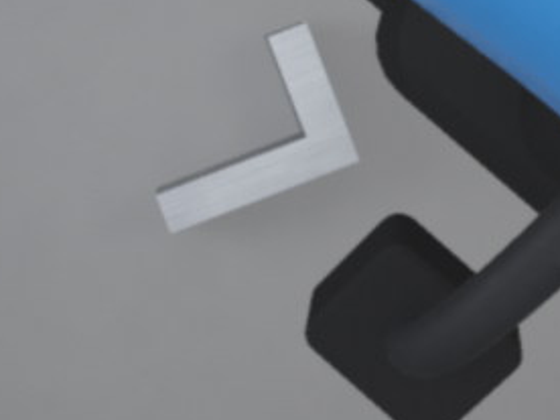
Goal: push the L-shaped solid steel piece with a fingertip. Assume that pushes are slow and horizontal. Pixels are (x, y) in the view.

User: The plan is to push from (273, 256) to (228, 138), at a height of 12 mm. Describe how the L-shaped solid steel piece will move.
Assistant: It slides, and turns clockwise by about 35° (seen from above).
